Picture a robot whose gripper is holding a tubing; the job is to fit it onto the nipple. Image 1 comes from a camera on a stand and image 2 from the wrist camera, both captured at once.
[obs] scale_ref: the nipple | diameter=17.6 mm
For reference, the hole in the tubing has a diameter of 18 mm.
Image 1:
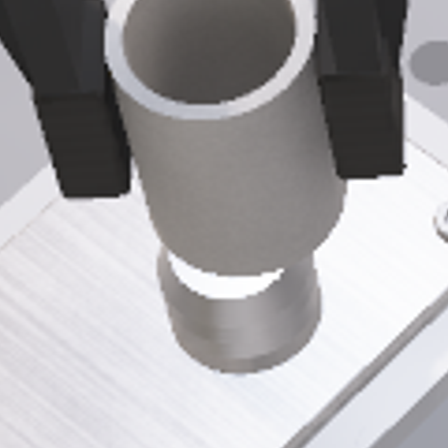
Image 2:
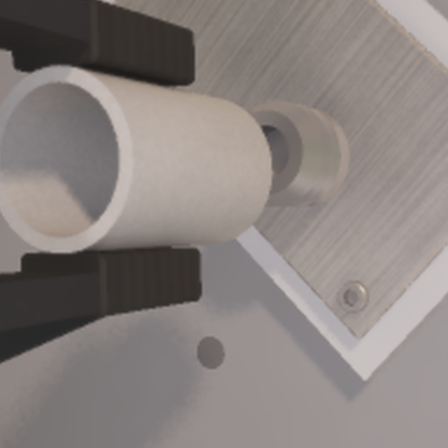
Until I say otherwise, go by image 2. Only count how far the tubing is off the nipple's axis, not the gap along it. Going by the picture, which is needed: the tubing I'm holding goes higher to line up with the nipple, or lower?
higher

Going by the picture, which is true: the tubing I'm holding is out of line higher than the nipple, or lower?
lower

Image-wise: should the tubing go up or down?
Up

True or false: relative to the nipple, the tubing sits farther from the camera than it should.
True
